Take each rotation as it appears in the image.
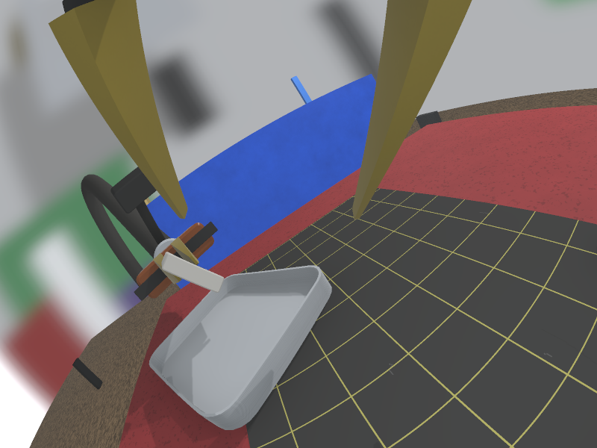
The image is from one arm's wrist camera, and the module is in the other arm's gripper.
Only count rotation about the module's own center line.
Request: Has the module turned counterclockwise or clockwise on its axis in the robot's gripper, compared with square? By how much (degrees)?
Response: Counterclockwise, 24.8 degrees
